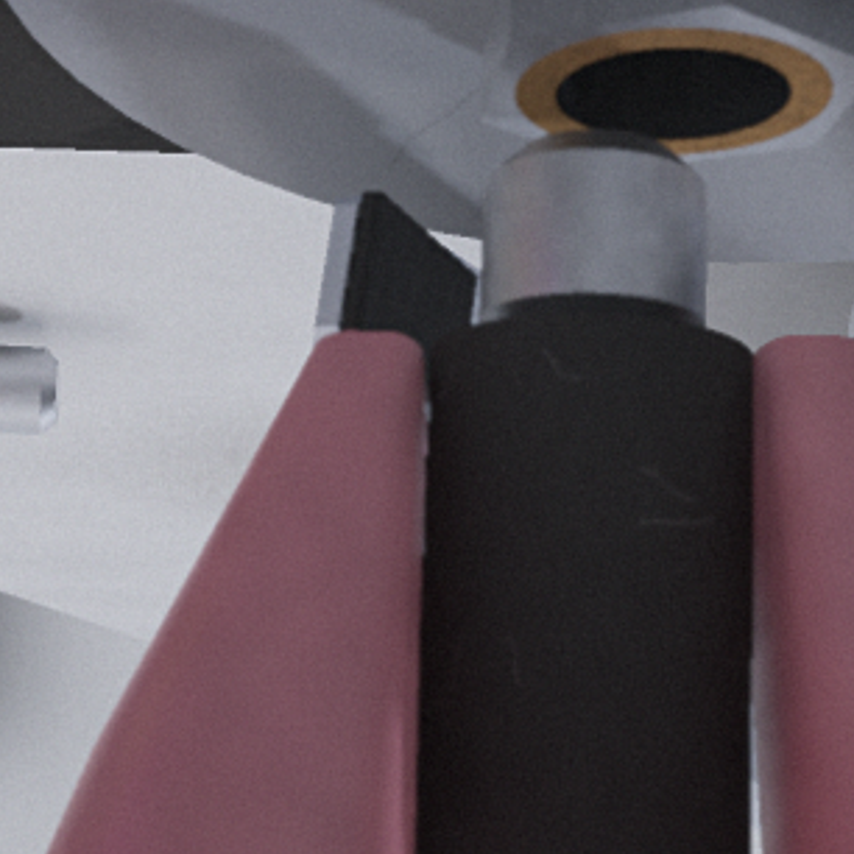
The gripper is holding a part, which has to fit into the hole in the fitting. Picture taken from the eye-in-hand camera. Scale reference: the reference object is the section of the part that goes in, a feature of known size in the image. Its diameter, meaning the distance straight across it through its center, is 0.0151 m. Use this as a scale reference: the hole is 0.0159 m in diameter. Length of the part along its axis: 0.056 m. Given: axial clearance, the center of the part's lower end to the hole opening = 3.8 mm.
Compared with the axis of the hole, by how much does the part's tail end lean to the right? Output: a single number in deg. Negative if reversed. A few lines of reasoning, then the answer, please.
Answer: Tip at (596, 158)
30 mm back along its center line: (586, 599)
If it were straight, that would be at (594, 599)
The difference has a component of 8.1 px to the left
At about 15.53 px/mm, that's 8.1 / 15.53 = 0.5 mm
Its tail end leans asin(0.5 / 30) = 1° that way, so its tip points to the right
Answer: -1
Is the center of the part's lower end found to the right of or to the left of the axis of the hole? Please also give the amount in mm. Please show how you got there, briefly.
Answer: Tip at (596, 158), hole at (672, 96)
Gap along the axis ≈ 3.8 mm
Pushed straight in, it lands at (596, 105)
Its miss has a component of 76.4 px to the left
Scale that way ≈ 14.8 px/mm
Offset = 76.4 / 14.8 = 5.2 mm
Answer: left, 5.2 mm
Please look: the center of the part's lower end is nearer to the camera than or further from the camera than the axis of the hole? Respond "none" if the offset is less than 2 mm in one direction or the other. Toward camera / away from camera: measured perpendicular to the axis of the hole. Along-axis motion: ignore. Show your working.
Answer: Tip at (596, 158), hole at (672, 96)
Gap along the axis ≈ 3.8 mm
Pushed straight in, it lands at (596, 105)
Its miss has a component of 8.7 px further from the camera
Scale that way ≈ 5.82 px/mm
Offset = 8.7 / 5.82 = 1.5 mm
Answer: none
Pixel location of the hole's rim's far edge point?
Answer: (670, 140)
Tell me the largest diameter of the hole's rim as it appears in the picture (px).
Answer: 237 px
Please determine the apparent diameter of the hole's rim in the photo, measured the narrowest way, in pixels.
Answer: 93 px
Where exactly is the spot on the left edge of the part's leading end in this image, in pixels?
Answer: (518, 158)
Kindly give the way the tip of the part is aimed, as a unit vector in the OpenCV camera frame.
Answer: [0.03, -0.98, 0.20]
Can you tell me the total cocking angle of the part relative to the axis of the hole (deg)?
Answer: 1°
